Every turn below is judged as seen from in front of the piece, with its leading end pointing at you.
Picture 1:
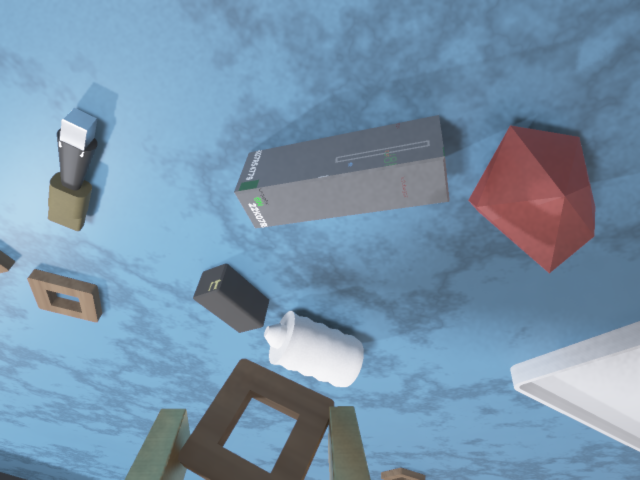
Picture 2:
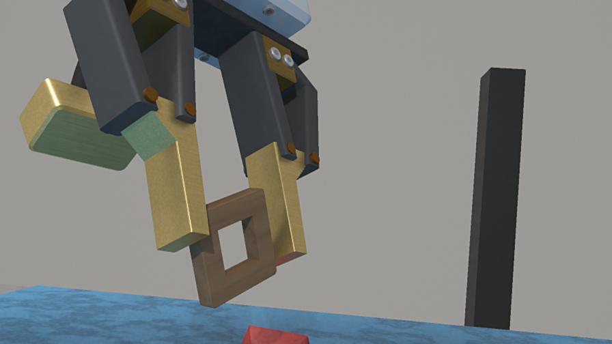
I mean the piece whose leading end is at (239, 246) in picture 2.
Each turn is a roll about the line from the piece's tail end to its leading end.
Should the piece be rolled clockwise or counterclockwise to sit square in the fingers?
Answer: clockwise
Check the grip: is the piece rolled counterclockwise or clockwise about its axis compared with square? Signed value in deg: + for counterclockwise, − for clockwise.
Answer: 26.7
